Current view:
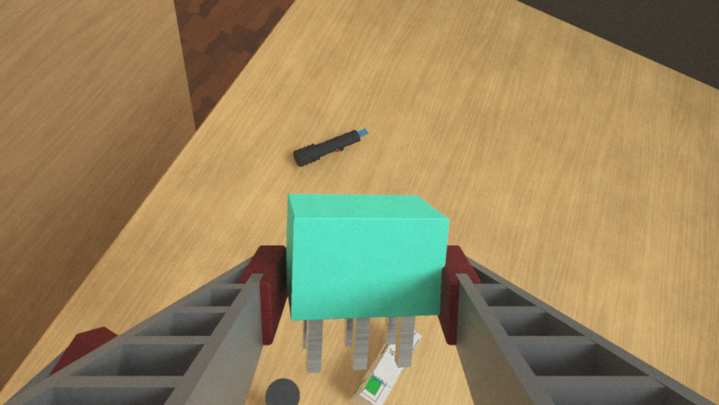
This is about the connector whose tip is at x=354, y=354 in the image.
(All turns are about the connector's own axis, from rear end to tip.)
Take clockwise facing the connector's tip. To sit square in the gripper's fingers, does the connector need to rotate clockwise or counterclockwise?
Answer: Counterclockwise
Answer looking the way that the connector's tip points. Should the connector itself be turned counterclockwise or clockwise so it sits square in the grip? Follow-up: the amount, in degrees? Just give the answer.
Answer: Clockwise, 11.2 deg
